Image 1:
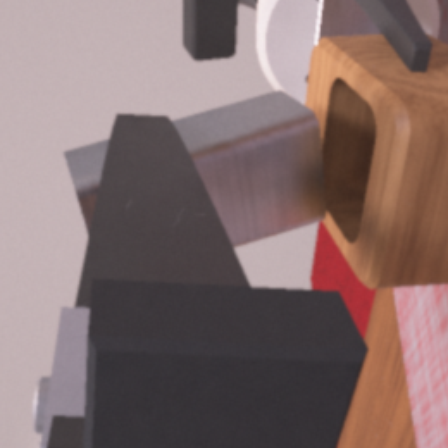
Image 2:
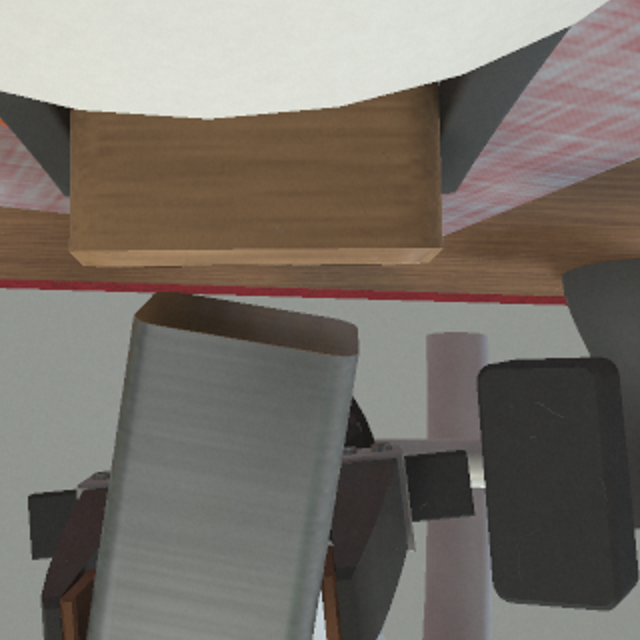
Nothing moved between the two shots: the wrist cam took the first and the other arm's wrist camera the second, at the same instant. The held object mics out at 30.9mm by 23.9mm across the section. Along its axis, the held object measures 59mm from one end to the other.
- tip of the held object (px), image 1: (300, 154)
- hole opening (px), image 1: (343, 159)
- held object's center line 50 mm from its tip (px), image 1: (116, 209)
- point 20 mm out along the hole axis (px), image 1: (262, 164)
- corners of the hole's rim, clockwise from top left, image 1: (332, 69), (380, 114), (355, 254), (316, 194)
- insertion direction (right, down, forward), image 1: [1.00, -0.06, 0.02]
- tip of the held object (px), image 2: (250, 321)
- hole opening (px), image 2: (265, 265)
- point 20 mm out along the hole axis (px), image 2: (266, 401)
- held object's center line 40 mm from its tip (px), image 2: (208, 591)
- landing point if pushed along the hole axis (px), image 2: (250, 265)
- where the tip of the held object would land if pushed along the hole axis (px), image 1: (331, 152)
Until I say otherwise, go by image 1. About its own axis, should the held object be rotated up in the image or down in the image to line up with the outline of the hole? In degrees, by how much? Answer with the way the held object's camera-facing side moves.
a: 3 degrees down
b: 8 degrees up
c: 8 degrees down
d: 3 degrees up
a
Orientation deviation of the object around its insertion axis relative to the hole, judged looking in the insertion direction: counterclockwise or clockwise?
counterclockwise
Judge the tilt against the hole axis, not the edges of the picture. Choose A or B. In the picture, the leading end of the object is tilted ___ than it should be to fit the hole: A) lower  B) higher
B
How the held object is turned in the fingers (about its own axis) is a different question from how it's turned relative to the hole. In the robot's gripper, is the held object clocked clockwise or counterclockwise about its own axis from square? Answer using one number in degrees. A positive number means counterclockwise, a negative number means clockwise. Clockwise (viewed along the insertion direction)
+3
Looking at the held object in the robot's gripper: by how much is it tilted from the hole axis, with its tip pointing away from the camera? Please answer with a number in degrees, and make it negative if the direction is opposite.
+4
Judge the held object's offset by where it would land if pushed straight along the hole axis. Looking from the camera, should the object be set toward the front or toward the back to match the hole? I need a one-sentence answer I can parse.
It should be set toward the front.
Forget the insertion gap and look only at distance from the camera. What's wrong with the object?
Too far from the camera.
